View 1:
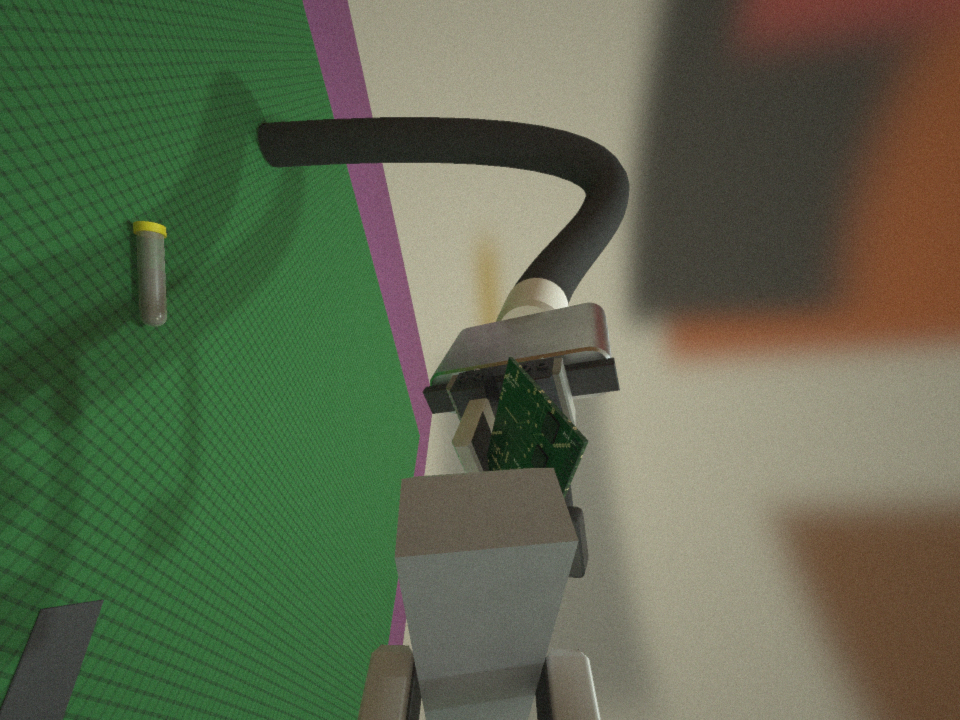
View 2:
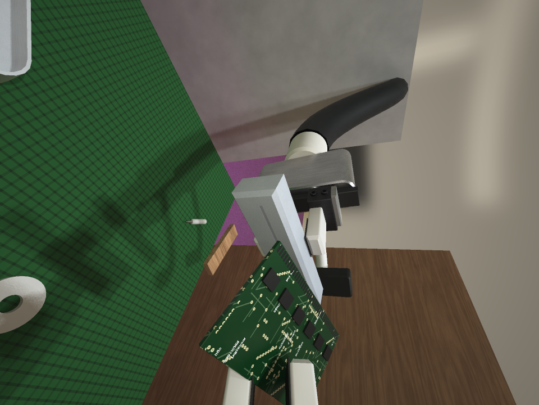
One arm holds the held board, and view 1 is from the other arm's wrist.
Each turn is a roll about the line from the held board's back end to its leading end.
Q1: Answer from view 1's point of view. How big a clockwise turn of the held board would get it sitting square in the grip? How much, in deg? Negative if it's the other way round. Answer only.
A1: -33.4

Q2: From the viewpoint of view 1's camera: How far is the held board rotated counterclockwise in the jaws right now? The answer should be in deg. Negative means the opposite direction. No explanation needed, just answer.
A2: -33.4

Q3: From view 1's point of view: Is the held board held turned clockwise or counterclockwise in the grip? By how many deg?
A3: Clockwise, 33.4°

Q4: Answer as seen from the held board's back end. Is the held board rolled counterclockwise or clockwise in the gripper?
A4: Counterclockwise
